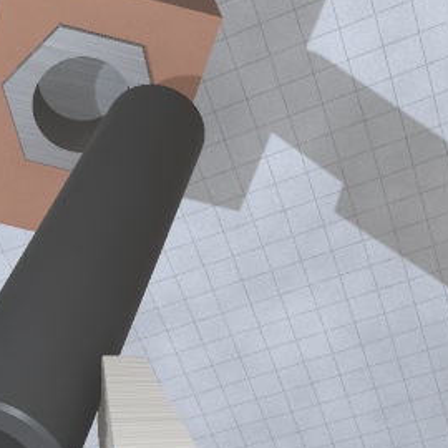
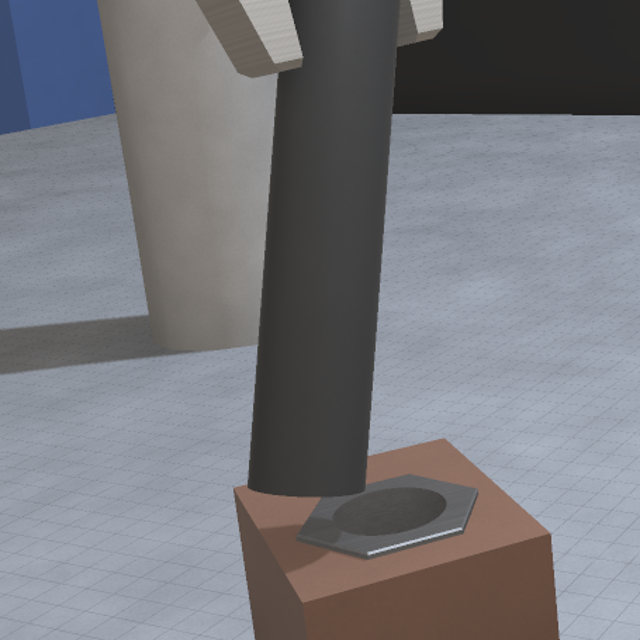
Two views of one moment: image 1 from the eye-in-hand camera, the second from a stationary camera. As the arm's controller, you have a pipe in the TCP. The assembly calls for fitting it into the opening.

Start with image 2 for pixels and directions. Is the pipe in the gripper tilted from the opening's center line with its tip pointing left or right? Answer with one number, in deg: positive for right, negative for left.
-11
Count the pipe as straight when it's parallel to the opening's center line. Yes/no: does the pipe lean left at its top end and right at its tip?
no
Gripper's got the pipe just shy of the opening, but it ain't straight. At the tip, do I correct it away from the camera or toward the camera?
Away
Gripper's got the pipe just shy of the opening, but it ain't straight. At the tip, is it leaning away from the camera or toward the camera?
Toward
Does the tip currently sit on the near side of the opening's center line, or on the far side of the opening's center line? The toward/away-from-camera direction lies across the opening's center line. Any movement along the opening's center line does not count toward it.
Near side
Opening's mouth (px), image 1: [81, 105]
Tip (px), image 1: [154, 131]
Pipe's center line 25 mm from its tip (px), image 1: [127, 185]
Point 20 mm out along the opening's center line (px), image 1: [80, 136]
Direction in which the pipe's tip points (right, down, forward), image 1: [0.34, -0.59, 0.73]
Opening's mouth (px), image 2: [389, 510]
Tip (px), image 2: [307, 487]
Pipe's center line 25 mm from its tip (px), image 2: [315, 367]
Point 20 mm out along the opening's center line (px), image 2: [379, 423]
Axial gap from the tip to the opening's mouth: 10.5 mm
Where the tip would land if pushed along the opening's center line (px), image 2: [313, 534]
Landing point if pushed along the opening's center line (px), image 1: [152, 115]
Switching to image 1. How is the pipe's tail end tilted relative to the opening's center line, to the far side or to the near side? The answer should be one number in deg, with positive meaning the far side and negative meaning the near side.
5
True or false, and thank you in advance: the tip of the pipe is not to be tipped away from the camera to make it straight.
False
